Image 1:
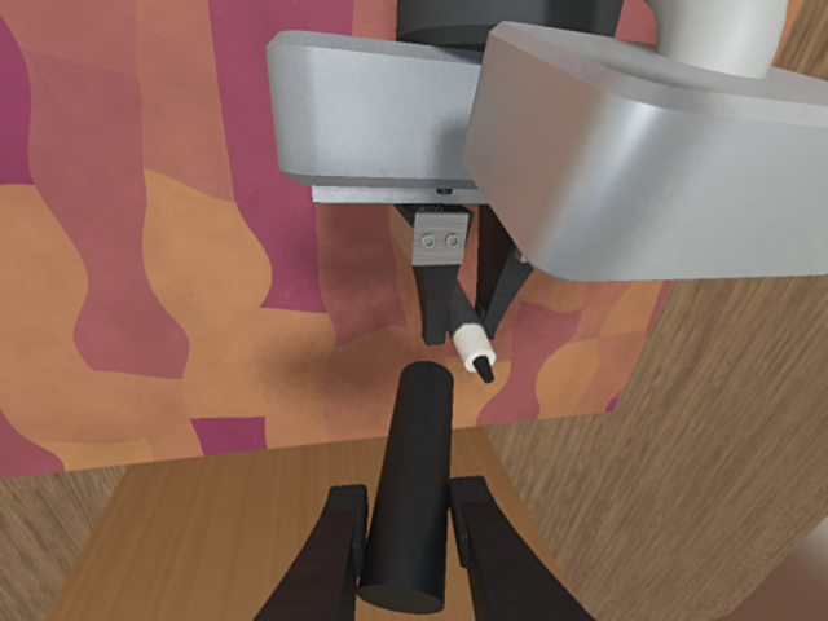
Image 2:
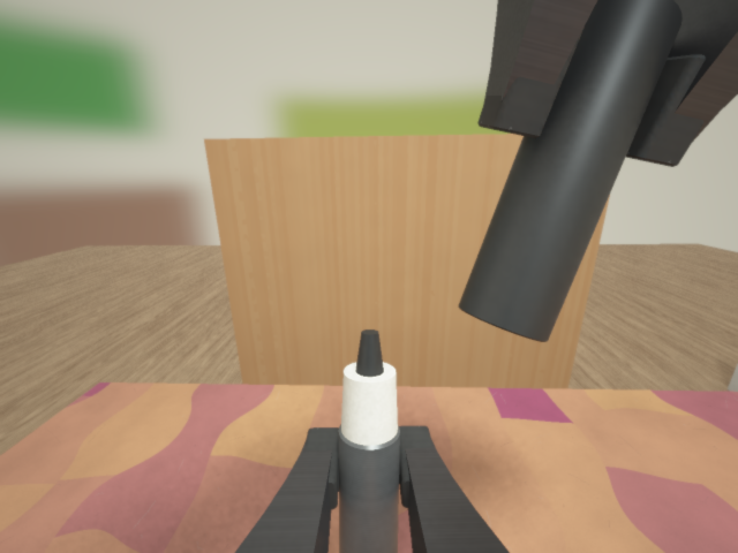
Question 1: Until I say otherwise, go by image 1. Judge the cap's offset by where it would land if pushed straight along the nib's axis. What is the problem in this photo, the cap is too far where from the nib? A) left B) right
A
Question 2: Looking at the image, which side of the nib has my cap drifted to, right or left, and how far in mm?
Left, 19 mm
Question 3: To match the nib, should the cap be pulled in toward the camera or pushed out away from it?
Pushed out
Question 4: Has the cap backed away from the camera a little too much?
No
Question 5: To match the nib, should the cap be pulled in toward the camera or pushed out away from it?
Pushed out
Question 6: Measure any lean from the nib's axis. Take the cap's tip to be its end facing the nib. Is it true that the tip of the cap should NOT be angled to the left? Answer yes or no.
no
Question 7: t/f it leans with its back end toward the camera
true
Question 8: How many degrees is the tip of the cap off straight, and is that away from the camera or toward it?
8°, away from the camera
